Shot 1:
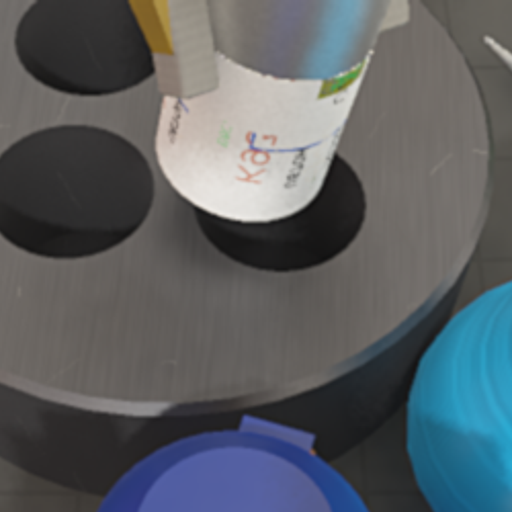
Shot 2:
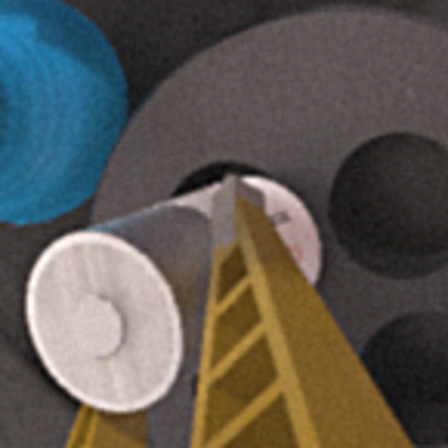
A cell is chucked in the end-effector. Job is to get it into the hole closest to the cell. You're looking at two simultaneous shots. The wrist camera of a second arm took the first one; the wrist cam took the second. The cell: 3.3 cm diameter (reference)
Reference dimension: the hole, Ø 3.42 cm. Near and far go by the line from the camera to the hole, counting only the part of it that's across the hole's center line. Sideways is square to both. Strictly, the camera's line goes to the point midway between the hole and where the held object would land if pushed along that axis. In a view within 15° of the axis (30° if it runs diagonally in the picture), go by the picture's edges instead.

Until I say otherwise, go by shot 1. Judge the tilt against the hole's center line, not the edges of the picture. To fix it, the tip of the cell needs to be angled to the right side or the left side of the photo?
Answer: It needs to be angled to the right side.

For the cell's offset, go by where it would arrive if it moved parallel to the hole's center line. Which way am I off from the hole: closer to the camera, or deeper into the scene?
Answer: Deeper into the scene.

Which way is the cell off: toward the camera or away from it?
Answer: Away from the camera, 4 mm.

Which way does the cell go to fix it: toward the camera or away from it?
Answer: Toward the camera, 4 mm.

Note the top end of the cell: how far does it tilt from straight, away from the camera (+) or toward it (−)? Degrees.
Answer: 3°

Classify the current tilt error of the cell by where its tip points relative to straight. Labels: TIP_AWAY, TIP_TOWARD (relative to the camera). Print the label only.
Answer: TIP_TOWARD

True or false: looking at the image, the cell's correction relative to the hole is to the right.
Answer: True

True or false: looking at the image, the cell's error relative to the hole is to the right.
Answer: False
